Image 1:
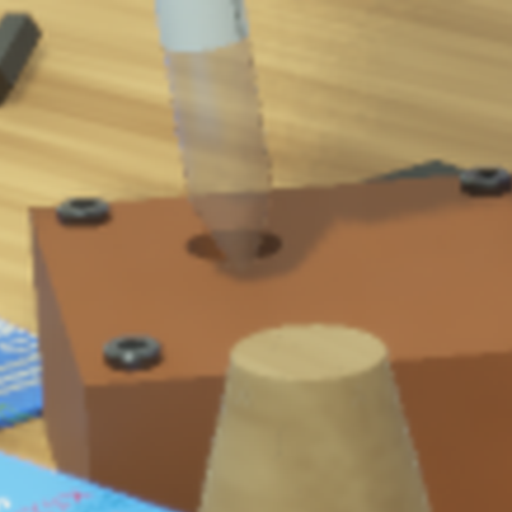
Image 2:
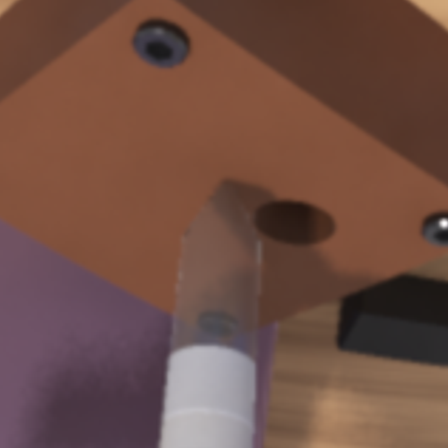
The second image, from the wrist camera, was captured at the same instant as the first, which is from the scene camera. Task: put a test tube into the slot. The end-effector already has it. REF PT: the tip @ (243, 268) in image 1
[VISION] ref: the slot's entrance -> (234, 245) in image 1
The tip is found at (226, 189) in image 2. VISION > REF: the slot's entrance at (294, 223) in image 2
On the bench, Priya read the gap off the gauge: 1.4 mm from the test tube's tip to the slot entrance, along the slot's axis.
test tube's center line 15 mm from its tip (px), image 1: (219, 125)
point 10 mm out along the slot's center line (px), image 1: (230, 152)
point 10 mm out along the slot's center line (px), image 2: (283, 291)
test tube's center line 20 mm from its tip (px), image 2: (214, 333)
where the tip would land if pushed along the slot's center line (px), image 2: (228, 180)
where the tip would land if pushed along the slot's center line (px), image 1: (243, 281)
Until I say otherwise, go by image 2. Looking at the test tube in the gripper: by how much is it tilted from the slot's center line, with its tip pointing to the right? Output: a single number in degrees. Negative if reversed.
-6
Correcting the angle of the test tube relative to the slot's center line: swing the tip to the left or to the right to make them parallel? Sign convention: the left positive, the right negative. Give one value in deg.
-6
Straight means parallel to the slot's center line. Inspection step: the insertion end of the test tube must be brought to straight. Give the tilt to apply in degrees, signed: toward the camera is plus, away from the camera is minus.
4°
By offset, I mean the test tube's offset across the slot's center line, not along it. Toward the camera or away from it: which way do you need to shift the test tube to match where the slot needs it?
Away
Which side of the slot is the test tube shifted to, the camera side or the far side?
The camera side, 7 mm.
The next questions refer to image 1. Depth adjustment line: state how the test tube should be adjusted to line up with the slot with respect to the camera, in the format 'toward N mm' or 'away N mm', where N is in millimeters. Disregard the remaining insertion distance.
away 11 mm
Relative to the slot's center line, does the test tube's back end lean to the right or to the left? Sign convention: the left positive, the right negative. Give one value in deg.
7
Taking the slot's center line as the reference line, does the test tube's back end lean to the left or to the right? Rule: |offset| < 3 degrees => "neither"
left
